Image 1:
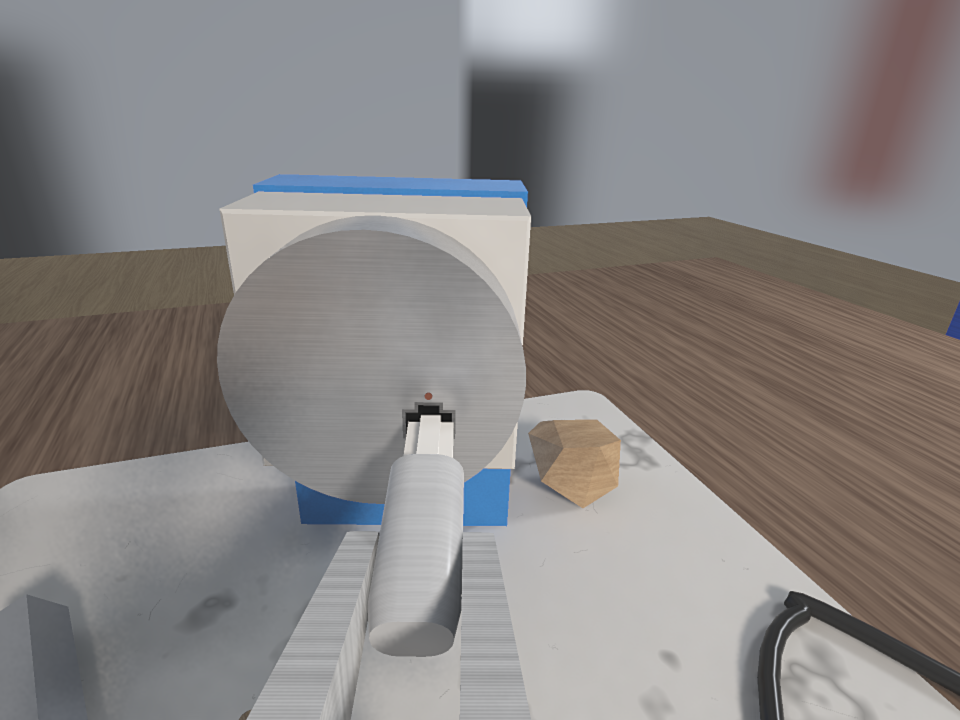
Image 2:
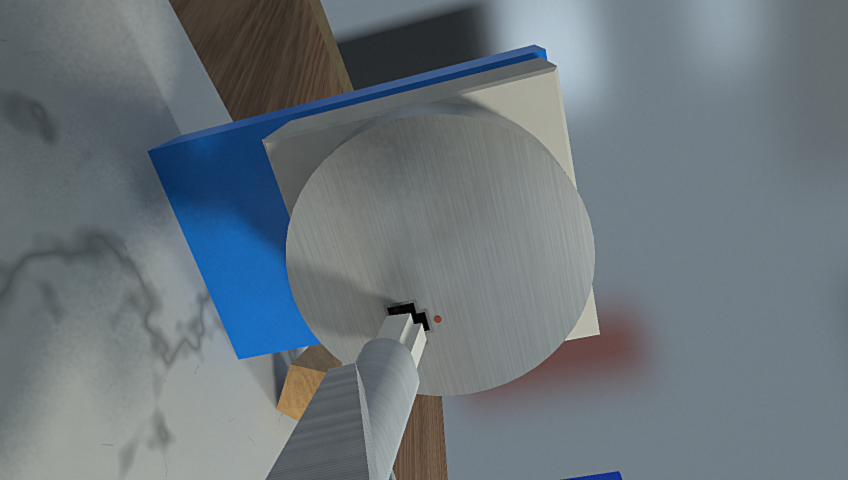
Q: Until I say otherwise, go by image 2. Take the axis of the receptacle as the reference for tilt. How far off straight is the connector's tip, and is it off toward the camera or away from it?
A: 3°, toward the camera
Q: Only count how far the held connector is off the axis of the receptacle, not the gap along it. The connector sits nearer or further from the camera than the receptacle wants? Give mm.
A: Further, 1 mm.
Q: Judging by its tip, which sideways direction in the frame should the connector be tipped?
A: Left
